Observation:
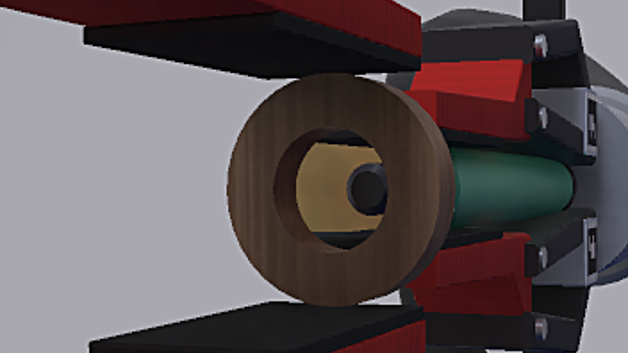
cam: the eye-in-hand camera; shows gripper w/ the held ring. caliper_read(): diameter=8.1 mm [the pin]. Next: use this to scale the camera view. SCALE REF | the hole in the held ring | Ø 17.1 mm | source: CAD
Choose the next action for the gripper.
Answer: It's lined up and straight, so push it straight on.
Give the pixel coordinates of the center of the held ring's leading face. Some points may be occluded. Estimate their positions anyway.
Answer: (350, 189)
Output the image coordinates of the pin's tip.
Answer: (367, 189)
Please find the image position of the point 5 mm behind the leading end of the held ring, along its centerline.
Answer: (334, 189)
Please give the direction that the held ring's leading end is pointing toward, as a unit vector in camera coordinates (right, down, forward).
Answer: [0.32, -0.02, 0.95]
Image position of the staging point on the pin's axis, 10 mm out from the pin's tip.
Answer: (339, 189)
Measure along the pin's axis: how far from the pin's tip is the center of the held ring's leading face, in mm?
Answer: 10.8 mm
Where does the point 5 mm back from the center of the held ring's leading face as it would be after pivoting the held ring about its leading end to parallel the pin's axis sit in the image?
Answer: (334, 189)
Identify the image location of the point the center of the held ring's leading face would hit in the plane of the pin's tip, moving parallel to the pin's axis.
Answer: (379, 189)
